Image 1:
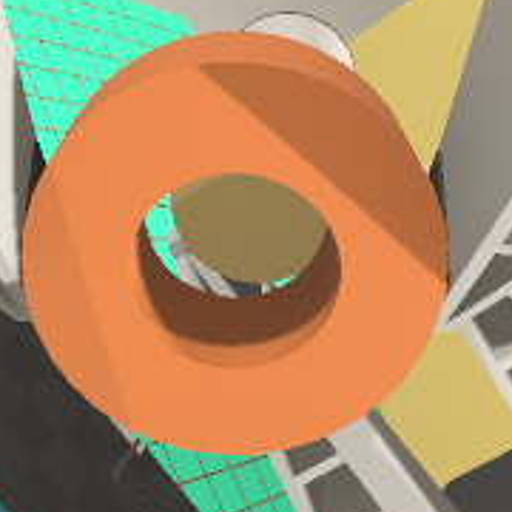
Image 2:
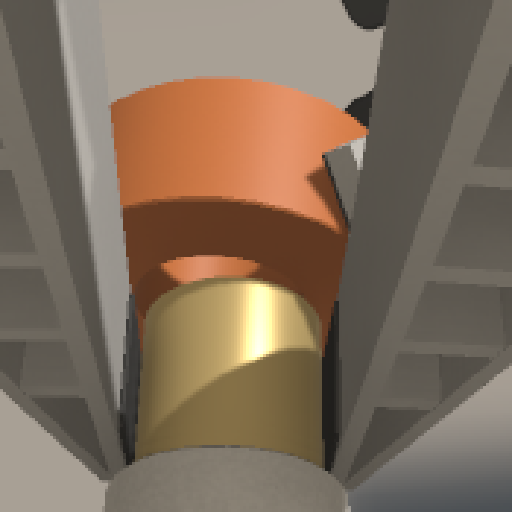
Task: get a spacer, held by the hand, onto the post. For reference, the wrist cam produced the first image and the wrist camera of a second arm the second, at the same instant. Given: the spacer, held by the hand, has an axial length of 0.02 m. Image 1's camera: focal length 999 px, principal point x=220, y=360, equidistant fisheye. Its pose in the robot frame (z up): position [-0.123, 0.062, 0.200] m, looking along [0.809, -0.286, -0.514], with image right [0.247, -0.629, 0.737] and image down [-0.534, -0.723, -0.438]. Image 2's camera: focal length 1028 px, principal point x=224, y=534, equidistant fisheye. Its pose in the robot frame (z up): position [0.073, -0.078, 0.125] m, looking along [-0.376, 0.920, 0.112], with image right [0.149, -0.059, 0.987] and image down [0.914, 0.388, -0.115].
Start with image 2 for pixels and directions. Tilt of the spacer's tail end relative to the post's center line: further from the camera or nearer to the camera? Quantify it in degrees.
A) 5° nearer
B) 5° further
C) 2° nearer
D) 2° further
A
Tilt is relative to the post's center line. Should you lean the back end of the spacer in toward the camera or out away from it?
away
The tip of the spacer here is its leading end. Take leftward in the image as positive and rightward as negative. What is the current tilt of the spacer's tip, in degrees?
3°
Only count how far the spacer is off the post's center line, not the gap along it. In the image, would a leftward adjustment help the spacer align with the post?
No
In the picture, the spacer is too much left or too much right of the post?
Too much left
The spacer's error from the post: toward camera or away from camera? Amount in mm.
Away from camera, 1 mm.
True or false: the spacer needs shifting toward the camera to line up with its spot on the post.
True
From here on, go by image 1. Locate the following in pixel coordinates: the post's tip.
x=256, y=202
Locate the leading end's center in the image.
x=236, y=213
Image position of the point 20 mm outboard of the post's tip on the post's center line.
x=243, y=254
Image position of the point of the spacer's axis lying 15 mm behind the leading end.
x=234, y=257
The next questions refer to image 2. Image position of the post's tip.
x=232, y=329
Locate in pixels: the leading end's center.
x=220, y=304
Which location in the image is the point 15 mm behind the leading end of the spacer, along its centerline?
x=228, y=217
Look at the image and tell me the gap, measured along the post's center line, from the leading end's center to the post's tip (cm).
0.5 cm
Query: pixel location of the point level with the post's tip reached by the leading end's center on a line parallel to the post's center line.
x=219, y=334
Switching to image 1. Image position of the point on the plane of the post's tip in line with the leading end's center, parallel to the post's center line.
x=239, y=202
